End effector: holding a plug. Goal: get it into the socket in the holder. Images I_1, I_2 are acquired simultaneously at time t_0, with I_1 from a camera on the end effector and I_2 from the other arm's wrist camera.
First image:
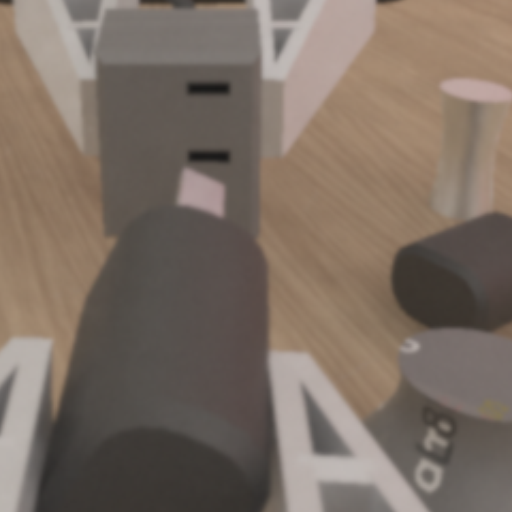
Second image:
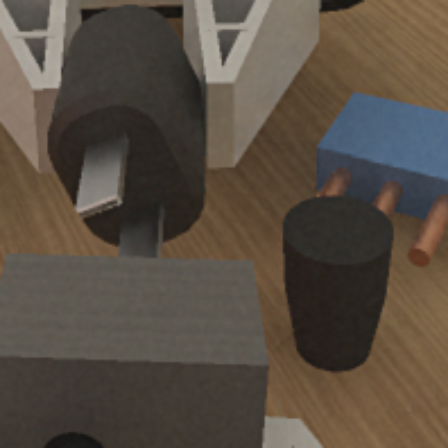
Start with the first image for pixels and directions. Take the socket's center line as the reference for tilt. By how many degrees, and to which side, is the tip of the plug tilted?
2° to the right

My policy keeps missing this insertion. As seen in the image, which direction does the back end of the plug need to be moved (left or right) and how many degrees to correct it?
Right, 2 degrees

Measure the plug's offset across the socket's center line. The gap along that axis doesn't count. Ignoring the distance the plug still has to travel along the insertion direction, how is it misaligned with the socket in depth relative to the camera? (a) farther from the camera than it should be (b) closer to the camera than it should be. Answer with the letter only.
a

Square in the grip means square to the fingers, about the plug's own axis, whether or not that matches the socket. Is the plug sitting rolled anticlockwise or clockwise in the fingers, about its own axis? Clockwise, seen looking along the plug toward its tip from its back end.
Clockwise

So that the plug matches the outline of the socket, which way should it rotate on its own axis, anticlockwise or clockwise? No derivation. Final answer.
Anticlockwise

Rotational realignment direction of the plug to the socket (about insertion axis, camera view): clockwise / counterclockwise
counterclockwise

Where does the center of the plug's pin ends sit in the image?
(183, 212)

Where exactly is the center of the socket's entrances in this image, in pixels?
(208, 122)

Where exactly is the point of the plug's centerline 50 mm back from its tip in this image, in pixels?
(152, 468)

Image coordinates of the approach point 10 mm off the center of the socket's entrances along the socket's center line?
(208, 152)

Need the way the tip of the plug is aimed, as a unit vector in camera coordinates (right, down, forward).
[0.11, -0.37, 0.92]

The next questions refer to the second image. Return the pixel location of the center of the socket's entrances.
(84, 338)

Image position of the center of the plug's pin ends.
(118, 245)

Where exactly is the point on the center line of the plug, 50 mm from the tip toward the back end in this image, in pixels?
(134, 89)

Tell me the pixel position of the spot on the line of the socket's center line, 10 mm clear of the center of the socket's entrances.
(88, 290)

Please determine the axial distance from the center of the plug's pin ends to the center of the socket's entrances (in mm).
24.1 mm

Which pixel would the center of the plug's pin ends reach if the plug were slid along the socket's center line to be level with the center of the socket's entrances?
(114, 354)

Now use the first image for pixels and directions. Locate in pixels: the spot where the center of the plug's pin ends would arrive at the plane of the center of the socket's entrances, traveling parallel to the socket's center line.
(187, 133)

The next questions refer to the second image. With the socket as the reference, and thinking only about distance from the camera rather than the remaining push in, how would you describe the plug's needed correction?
Closer to the camera

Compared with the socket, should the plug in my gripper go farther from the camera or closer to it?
It should go closer to the camera.
